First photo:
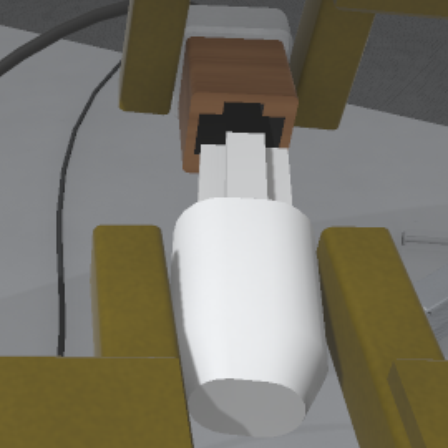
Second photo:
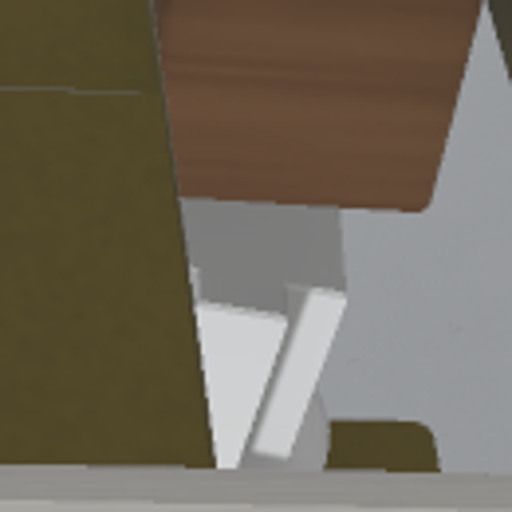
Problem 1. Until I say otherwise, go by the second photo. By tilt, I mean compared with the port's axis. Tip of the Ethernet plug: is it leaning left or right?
Right.

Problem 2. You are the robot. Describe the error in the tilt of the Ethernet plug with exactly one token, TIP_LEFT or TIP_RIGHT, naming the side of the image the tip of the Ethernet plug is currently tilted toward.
TIP_RIGHT

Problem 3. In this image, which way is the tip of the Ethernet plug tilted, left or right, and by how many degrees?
Right, 5 degrees

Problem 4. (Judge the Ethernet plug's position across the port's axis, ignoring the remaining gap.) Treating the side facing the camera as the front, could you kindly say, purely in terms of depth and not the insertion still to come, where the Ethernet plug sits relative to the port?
In front of it

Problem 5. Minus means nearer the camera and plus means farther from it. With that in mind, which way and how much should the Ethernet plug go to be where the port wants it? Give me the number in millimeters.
+2 mm

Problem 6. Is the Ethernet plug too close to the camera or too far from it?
Too close
